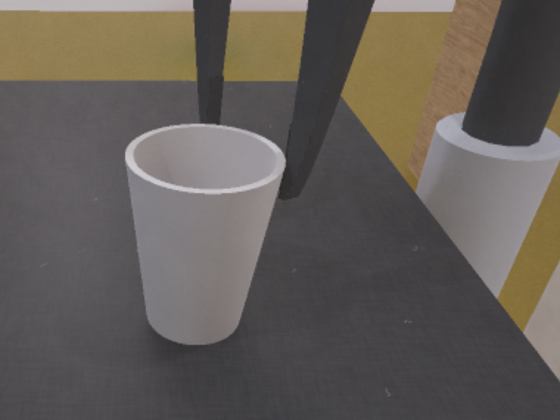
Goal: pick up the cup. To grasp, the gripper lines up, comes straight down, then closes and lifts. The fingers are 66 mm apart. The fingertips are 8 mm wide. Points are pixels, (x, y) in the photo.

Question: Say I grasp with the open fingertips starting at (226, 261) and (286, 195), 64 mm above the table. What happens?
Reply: It slips out as the fingers close.
